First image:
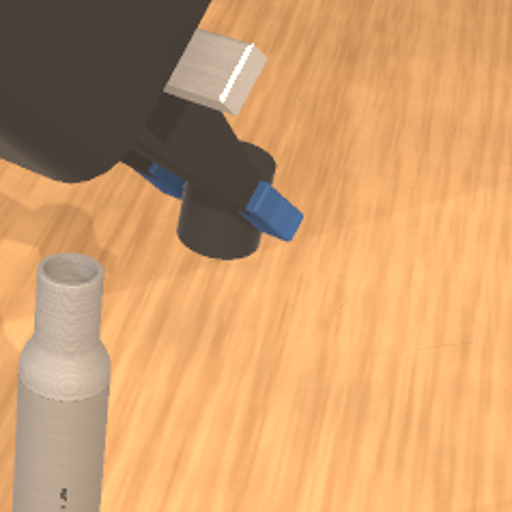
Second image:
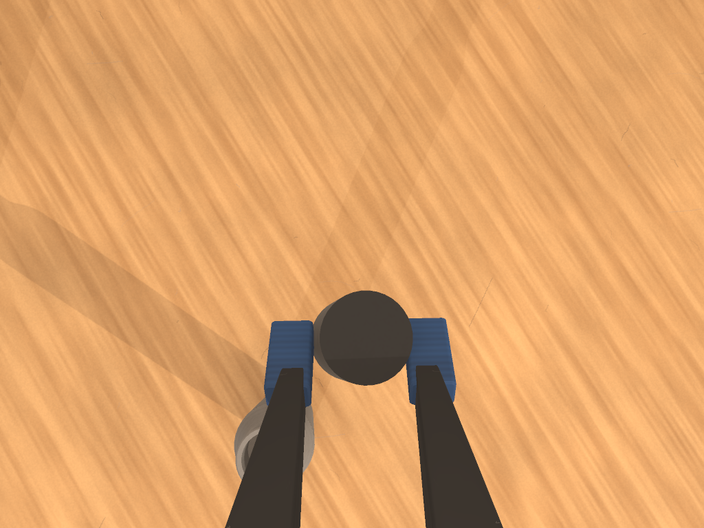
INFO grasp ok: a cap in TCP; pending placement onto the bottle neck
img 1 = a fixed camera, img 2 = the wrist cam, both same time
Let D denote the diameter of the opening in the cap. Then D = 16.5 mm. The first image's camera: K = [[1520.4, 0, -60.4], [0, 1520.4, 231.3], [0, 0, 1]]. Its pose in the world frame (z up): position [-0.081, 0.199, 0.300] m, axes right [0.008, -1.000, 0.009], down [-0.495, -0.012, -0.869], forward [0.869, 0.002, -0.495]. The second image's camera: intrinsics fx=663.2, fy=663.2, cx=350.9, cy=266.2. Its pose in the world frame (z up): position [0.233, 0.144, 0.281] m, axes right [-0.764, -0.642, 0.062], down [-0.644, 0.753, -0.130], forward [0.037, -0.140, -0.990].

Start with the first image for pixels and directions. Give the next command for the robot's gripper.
Swing the cap's rear end 3.5° left and 3.6° farther from the camera, pivoting on its leading end. Move the cap 33.4 mm left and 8.6 mm closer to the camera. Then guide it straight on.
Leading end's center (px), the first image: (217, 237)
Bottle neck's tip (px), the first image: (70, 268)
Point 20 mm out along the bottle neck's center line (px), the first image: (75, 193)
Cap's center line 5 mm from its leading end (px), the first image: (221, 219)
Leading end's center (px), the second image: (351, 339)
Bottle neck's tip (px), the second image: (268, 459)
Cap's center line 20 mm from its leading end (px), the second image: (365, 337)
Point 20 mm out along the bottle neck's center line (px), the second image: (262, 474)
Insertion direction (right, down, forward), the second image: [-0.06, 0.13, 0.99]
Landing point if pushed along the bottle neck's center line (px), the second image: (349, 339)
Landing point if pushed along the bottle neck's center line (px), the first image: (214, 263)
